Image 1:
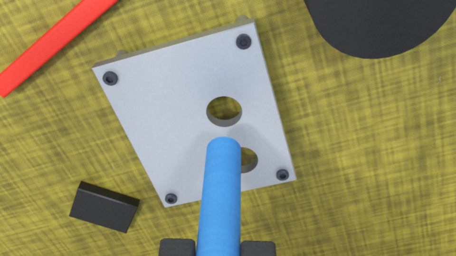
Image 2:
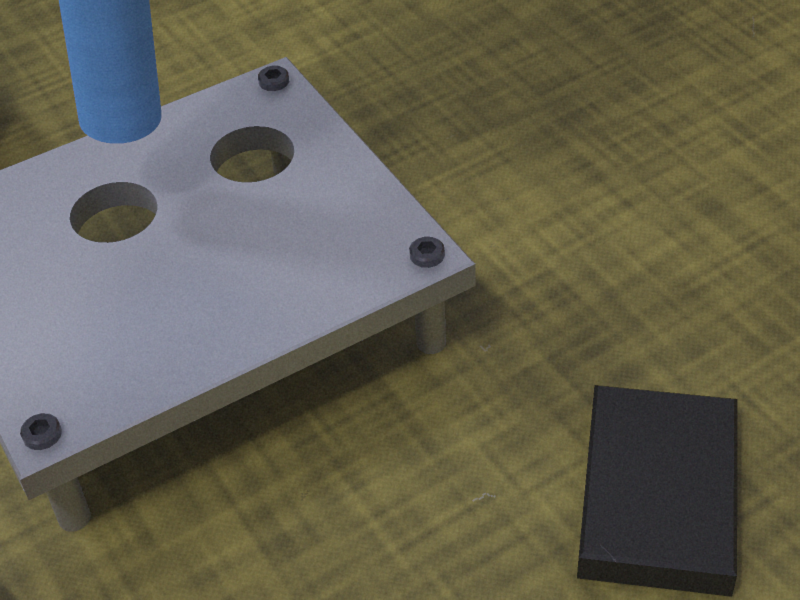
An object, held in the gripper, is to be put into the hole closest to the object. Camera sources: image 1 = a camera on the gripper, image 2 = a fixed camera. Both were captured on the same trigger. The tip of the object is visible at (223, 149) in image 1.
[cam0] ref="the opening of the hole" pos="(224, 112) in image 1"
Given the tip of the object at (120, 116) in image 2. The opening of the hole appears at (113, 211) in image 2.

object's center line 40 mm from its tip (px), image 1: (218, 239)
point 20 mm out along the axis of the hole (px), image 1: (222, 141)
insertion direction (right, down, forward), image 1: [0.02, -0.56, 0.83]
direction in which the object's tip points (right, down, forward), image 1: [0.04, -0.63, 0.78]
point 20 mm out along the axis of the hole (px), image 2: (88, 118)
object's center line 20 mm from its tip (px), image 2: (105, 10)
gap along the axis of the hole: 18.9 mm
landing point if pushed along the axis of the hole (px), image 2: (142, 204)
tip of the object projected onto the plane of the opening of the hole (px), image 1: (224, 122)

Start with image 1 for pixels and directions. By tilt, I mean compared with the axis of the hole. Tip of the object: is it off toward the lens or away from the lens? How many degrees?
Toward the lens, 5°

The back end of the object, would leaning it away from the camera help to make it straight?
No

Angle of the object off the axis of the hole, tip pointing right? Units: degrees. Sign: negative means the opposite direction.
1

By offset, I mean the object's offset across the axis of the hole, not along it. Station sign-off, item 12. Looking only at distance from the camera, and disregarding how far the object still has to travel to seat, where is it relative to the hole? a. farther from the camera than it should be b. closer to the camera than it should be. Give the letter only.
a

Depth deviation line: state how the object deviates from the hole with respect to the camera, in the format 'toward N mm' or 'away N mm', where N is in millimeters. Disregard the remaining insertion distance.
away 4.8 mm
